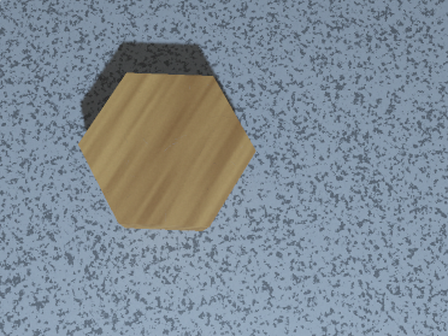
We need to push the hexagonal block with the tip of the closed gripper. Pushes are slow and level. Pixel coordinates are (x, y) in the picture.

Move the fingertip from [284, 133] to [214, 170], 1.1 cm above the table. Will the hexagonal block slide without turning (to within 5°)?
No
